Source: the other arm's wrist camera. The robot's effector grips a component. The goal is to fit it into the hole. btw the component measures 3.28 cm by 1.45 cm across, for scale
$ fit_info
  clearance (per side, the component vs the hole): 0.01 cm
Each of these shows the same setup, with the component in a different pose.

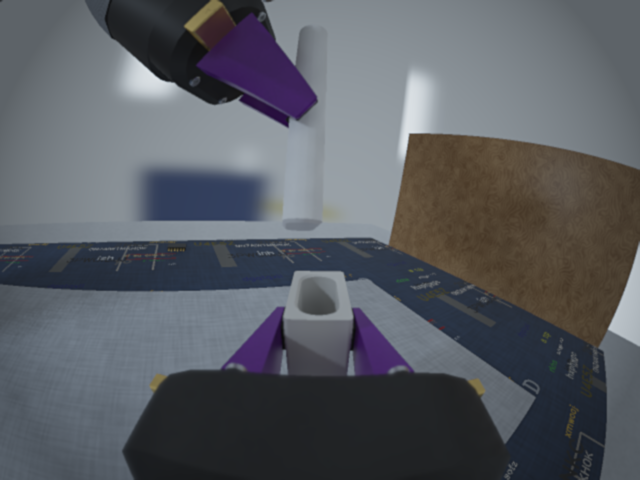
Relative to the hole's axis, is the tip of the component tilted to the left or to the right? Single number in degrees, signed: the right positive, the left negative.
-2
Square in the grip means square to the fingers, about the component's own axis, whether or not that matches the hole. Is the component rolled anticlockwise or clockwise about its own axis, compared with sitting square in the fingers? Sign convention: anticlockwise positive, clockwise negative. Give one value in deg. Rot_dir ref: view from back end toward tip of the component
8
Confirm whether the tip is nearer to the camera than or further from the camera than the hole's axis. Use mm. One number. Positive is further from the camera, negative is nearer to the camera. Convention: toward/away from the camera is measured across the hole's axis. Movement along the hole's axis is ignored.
12.0
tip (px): (300, 227)
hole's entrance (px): (318, 291)
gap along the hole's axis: 22.1 mm

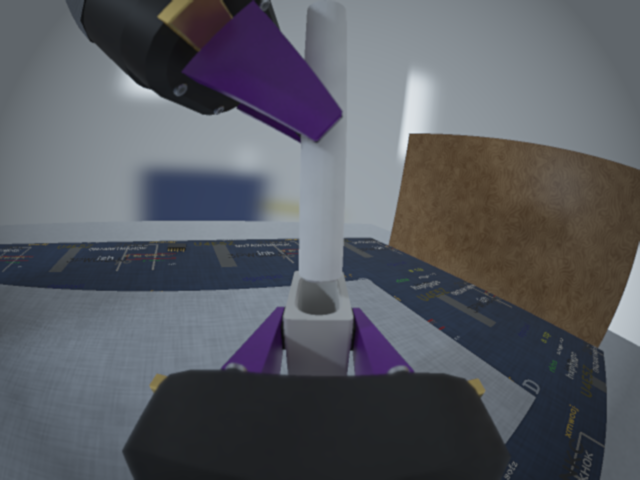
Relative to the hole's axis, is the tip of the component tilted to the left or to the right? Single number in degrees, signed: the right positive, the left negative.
0
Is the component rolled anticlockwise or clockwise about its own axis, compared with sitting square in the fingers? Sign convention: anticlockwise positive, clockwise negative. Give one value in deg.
0
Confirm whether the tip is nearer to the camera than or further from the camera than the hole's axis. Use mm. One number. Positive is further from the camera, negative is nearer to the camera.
2.3
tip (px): (320, 268)
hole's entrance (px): (318, 291)
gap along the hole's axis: 8.4 mm

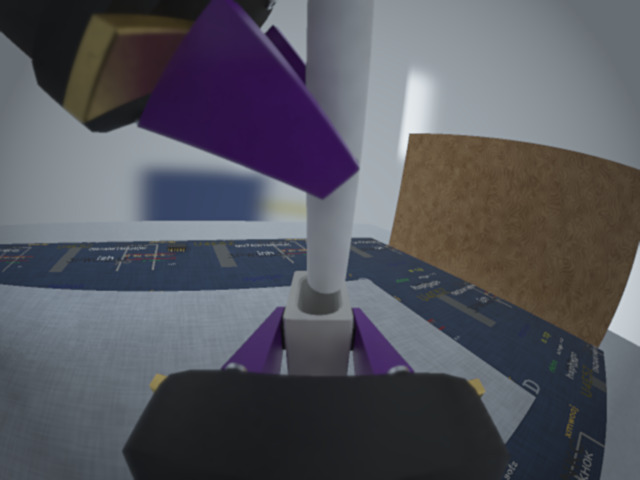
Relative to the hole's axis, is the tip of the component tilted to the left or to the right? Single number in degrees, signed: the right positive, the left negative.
-1
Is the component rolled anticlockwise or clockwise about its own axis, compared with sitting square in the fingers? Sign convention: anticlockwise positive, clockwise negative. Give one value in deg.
0
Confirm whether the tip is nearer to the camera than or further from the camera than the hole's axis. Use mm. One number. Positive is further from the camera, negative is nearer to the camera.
11.5
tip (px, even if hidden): (326, 263)
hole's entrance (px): (318, 291)
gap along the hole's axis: 7.2 mm

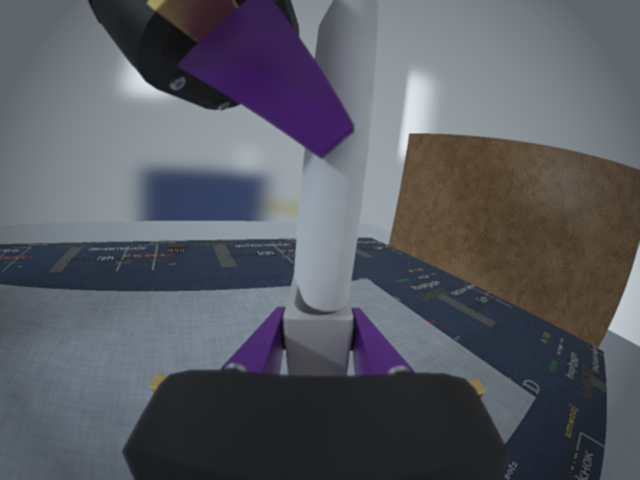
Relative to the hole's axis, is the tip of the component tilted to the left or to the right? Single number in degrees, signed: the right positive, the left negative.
-5
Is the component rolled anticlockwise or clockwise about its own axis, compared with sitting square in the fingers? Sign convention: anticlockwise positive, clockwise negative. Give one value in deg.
19
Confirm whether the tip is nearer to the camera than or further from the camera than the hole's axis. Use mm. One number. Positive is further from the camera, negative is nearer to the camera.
-4.6
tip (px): (318, 289)
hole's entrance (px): (318, 291)
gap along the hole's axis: 3.2 mm

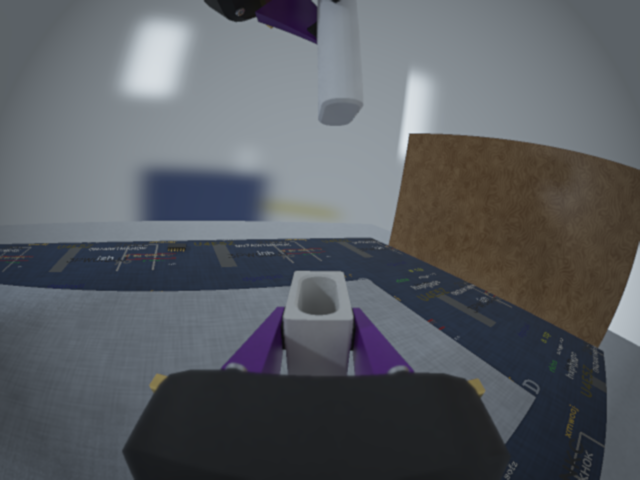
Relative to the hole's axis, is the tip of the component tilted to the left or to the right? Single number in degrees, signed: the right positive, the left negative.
1
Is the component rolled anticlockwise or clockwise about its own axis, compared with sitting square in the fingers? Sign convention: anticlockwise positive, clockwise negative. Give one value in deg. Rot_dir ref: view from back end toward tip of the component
0
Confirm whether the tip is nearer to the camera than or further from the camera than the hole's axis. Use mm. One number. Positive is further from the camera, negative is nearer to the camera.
10.1
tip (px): (338, 115)
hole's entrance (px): (318, 291)
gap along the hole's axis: 66.1 mm

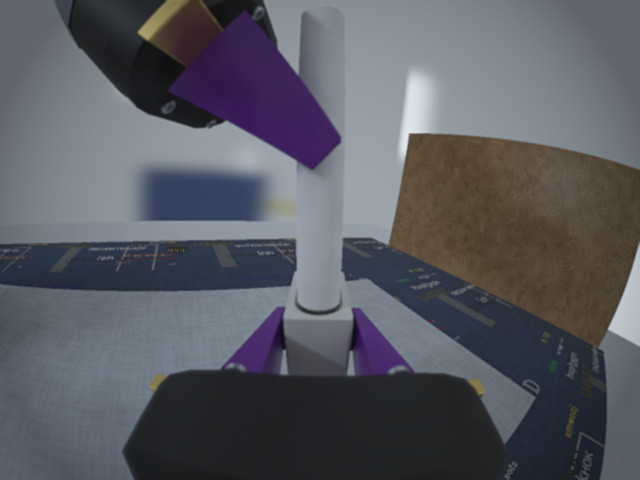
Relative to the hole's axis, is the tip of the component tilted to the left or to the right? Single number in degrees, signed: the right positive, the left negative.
0
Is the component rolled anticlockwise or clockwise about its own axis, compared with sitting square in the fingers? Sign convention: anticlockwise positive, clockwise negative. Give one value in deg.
0
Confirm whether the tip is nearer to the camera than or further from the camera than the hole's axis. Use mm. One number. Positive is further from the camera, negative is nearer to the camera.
0.0
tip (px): (318, 290)
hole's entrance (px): (318, 291)
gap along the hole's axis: 0.1 mm

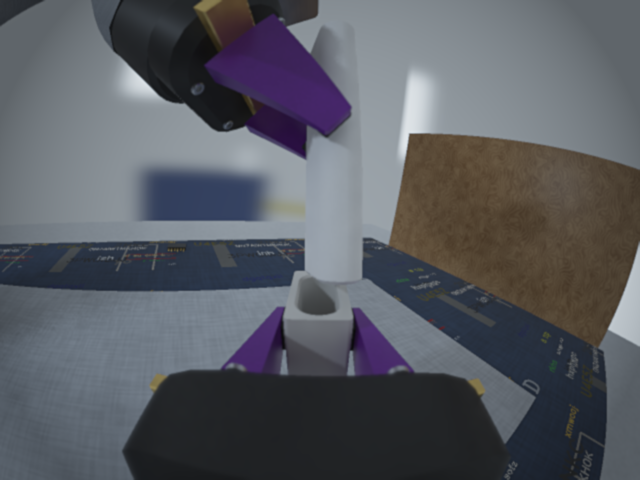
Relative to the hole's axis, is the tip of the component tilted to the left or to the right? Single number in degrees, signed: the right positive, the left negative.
1
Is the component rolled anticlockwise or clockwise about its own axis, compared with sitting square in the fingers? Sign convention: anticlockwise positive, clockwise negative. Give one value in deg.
15
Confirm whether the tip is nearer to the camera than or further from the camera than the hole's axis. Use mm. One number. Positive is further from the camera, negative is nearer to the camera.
-3.7
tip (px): (330, 276)
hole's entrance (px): (318, 291)
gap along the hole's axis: 7.6 mm

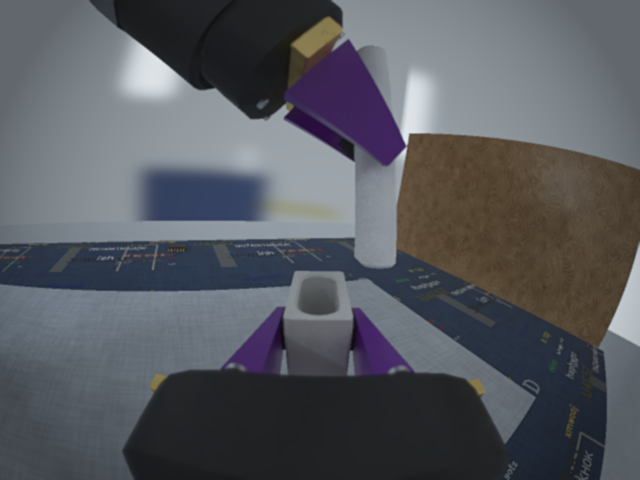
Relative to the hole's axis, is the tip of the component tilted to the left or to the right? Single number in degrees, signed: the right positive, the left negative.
2
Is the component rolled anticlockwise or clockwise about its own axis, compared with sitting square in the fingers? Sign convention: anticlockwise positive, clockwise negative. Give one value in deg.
-9
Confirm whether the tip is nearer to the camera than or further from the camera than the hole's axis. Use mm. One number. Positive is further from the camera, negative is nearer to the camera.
21.2
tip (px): (373, 262)
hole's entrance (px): (318, 291)
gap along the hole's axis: 5.4 mm
